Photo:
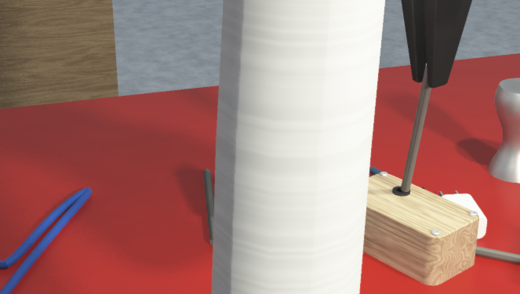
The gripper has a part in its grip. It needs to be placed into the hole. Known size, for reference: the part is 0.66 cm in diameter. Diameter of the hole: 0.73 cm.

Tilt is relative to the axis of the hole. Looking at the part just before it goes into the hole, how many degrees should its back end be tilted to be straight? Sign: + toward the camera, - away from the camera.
-21°

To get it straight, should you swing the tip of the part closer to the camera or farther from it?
closer

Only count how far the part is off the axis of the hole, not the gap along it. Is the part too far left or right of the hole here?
right

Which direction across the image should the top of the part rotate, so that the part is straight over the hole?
Left
